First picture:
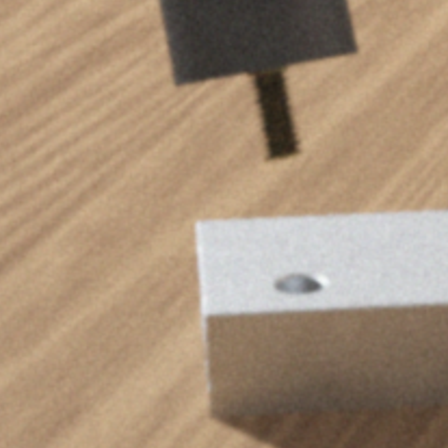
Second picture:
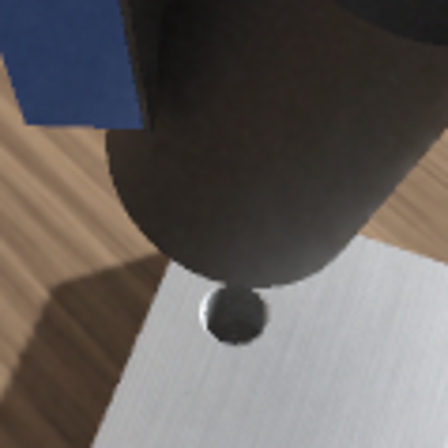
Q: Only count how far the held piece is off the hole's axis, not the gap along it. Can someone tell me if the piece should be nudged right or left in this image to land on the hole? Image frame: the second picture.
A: It should be nudged right.
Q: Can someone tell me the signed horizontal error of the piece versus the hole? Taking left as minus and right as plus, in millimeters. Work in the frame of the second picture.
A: -3.1 mm
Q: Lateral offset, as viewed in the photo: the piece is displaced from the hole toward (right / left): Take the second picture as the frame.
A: Left
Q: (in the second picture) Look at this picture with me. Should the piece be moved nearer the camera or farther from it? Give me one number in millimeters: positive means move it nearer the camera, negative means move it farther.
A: +4.0 mm
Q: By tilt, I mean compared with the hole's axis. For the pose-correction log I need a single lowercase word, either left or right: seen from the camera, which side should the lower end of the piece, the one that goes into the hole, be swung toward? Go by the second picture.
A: right
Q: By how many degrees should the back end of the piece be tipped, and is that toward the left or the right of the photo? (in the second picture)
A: 20°, toward the left.
